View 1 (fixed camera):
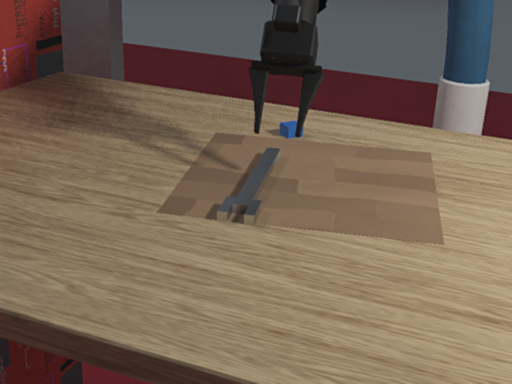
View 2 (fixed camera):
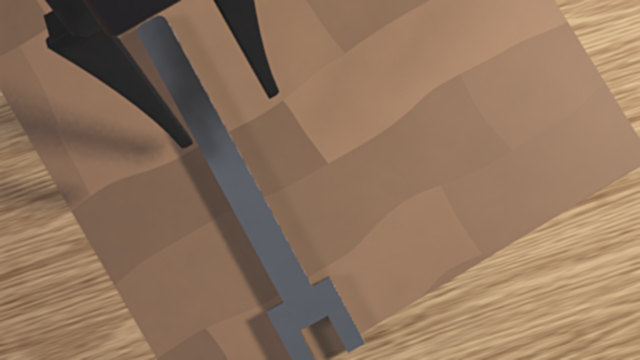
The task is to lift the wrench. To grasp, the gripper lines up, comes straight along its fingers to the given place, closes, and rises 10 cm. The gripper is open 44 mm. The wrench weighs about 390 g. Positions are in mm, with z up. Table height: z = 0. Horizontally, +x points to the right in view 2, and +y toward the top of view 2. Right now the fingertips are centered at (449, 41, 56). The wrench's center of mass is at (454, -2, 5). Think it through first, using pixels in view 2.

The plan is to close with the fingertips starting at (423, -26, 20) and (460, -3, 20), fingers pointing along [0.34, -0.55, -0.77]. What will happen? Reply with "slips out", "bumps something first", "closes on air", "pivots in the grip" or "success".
Open fingertips: (190, 247) and (258, 205)
Their height above the table: 20 mm
Way in: clear.
Between the pads: nothing. They close 9 mm short of it.
Answer: closes on air
